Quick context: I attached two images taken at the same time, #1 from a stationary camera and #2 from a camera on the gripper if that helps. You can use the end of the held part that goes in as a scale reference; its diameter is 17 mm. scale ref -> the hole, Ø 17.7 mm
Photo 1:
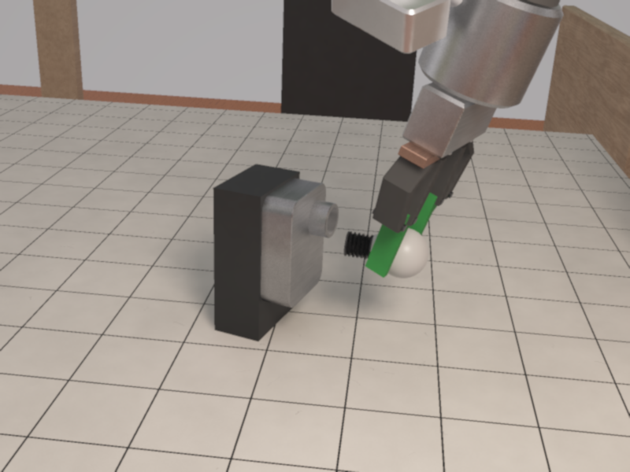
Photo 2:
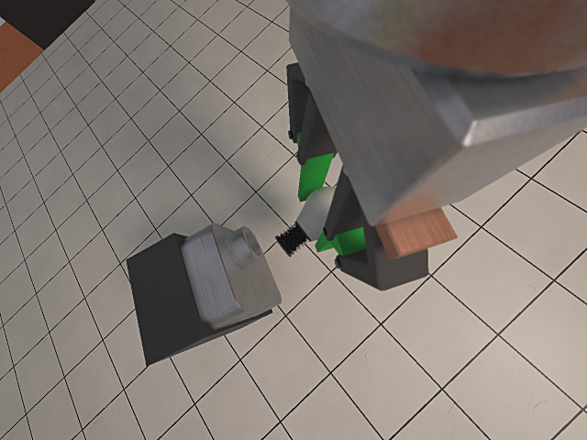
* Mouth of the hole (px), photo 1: [332, 220]
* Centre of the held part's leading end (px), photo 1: [346, 243]
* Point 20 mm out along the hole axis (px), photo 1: [361, 226]
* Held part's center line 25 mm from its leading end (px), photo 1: [384, 249]
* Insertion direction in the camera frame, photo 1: [-0.92, -0.19, 0.35]
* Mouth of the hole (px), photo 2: [252, 242]
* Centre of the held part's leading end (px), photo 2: [282, 247]
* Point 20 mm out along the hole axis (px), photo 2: [281, 227]
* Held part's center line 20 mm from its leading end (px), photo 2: [307, 227]
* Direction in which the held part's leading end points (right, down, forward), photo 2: [-0.80, 0.61, -0.01]
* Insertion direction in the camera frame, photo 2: [-0.88, 0.47, 0.10]
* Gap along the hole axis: 13.6 mm
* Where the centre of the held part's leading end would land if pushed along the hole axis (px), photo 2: [263, 256]
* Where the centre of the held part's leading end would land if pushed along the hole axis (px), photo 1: [326, 239]
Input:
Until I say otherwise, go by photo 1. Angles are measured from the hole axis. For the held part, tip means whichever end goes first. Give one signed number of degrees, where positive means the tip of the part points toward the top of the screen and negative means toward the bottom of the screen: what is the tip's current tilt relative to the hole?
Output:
-1.8
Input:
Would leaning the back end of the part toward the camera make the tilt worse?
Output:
No
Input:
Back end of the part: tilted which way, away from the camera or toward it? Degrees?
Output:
Away from the camera, 11.0°
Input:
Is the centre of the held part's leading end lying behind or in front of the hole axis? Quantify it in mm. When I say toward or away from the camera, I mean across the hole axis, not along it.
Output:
3.8 mm in front
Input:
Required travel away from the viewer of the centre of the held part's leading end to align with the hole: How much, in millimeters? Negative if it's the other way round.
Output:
3.8
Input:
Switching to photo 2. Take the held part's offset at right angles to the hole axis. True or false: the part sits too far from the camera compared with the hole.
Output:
True
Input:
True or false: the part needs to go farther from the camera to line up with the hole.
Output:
False
